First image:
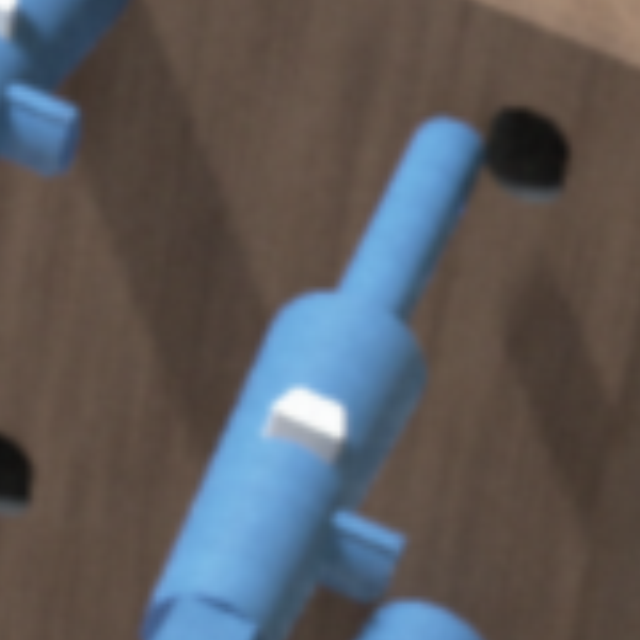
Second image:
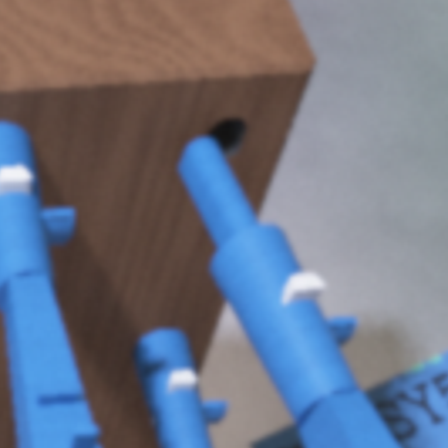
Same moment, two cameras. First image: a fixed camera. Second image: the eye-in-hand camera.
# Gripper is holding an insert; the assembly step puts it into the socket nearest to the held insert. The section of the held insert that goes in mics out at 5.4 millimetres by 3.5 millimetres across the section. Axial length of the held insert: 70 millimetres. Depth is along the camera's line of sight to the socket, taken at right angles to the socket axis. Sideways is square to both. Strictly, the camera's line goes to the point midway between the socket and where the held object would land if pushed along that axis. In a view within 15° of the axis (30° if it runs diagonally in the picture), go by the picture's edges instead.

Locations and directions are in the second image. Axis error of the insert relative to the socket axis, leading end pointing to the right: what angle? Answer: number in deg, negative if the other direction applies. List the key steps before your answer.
Leading end at [196, 156]
30 mm back along its center line: [310, 373]
If it were straight, that would be at [271, 378]
The difference has a component of 37.9 px to the right
At about 11.22 px/mm, that's 37.9 / 11.22 = 3.4 mm
Its back end leans asin(3.4 / 30) = 7° that way, so its leading end points to the left
So: -7
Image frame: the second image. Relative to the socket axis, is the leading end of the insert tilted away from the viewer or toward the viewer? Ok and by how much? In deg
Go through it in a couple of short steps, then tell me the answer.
Leading end at [196, 156]
30 mm back along its center line: [310, 373]
If it were straight, that would be at [271, 378]
The difference has a component of 9.8 px away from the viewer
At about 5.59 px/mm, that's 9.8 / 5.59 = 1.8 mm
Its back end leans asin(1.8 / 30) = 3° that way, so its leading end points toward the viewer
So: 3 deg toward
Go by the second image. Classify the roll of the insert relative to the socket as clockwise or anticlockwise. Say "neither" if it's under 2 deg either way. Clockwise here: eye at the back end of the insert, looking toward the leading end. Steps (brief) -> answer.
Across its leading end, its midline runs from [182, 157] to [211, 155]
Matched to the socket, that would run from [181, 158] to [212, 153]
So it's rolled about 8° clockwise
So: Clockwise
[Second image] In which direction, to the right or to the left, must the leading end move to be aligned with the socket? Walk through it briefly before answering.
Leading end at [196, 156], socket at [225, 139]
Gap along the axis ≈ 1.6 mm
Pushed straight in, it lands at [193, 146]
Its miss has a component of 32.3 px to the left
Scale that way ≈ 9.69 px/mm
Offset = 32.3 / 9.69 = 3.3 mm
So: Right
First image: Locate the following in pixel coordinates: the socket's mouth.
[527, 154]
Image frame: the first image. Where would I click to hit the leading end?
[447, 158]
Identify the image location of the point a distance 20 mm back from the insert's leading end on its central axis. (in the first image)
[309, 436]
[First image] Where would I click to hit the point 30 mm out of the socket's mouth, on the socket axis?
[244, 547]
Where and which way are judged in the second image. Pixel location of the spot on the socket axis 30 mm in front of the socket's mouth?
[303, 357]
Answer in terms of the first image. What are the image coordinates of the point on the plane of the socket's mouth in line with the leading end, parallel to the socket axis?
[461, 138]
